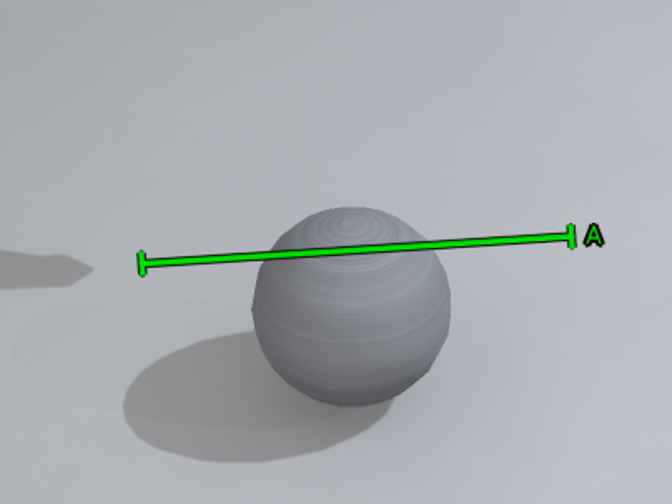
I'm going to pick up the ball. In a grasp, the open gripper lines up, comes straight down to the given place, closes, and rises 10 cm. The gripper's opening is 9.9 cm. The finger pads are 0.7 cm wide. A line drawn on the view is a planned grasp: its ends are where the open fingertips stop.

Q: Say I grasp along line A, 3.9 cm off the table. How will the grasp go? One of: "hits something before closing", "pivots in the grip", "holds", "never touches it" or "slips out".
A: slips out
